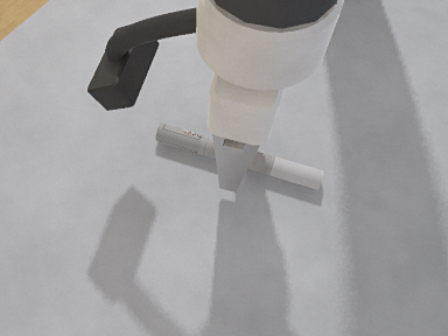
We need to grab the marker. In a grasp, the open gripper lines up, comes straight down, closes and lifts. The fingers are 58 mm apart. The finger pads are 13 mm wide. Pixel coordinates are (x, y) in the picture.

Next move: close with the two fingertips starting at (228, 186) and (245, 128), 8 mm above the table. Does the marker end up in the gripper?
Yes
